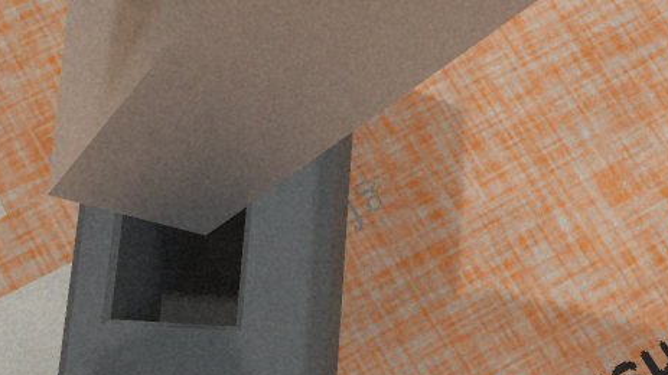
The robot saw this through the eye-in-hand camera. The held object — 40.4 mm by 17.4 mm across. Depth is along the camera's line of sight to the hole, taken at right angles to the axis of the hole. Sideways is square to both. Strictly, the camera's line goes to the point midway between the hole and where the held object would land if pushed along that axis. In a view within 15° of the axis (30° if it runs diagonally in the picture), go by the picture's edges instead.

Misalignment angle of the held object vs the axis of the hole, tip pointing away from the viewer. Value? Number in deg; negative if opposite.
+17

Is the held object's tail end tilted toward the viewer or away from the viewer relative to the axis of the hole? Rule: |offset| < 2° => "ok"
Toward

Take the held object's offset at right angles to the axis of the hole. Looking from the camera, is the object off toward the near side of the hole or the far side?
Near side

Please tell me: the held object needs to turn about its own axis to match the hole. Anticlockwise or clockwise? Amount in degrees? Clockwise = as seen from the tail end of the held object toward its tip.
Clockwise, 1°

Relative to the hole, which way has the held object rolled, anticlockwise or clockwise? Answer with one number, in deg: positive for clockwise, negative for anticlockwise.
-1

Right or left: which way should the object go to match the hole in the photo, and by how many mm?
Left, 2.8 mm

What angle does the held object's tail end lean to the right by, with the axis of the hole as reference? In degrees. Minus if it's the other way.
+29

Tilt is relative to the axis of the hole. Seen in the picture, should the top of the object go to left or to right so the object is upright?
left

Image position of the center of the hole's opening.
(185,191)

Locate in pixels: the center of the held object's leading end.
(145,47)

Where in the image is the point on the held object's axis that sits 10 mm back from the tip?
(179,3)

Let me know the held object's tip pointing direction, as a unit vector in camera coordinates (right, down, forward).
[-0.59, 0.13, 0.80]

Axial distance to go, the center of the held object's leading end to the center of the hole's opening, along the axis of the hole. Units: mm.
38.5 mm

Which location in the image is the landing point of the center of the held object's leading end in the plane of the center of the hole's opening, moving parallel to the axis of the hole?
(206,194)

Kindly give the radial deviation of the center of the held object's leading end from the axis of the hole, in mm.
3.3 mm
